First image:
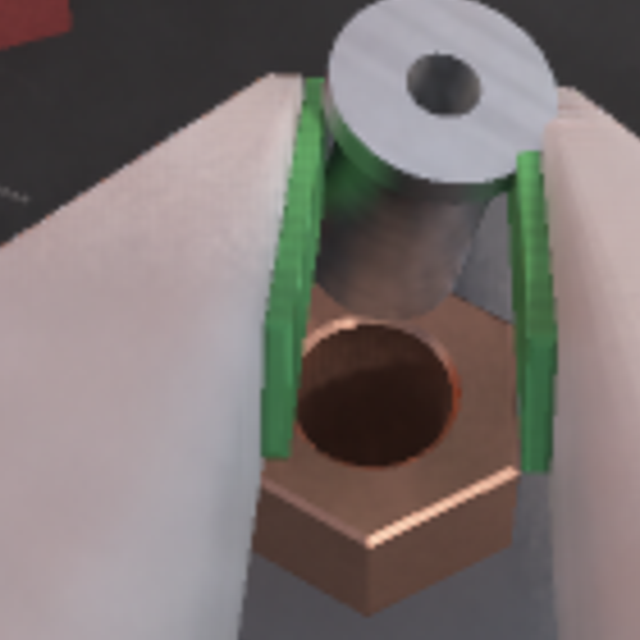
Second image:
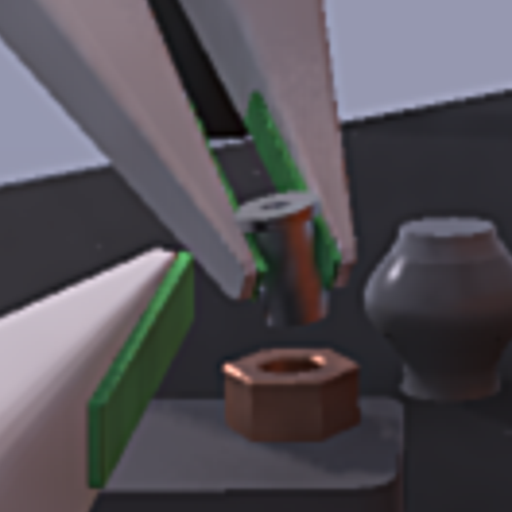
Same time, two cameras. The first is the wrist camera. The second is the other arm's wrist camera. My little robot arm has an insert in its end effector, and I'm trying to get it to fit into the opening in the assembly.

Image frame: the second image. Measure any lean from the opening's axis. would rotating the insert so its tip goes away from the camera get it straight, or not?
no

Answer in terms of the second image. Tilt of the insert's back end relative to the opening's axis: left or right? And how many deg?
Left, 10 degrees

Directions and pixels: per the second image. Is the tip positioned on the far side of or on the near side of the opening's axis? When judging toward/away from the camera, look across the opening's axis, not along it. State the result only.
Near side

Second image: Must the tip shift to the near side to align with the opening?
No
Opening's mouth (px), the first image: [371, 390]
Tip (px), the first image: [381, 251]
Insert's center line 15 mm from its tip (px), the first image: [437, 101]
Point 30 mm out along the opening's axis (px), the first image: [378, 83]
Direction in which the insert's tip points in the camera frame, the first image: [-0.16, 0.65, 0.75]
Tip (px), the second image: [299, 315]
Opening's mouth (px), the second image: [290, 364]
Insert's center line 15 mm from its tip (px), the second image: [277, 215]
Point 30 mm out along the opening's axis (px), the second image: [283, 159]
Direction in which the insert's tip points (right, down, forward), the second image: [0.20, 0.96, 0.20]
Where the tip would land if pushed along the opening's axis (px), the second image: [301, 371]
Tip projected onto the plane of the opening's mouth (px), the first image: [379, 327]
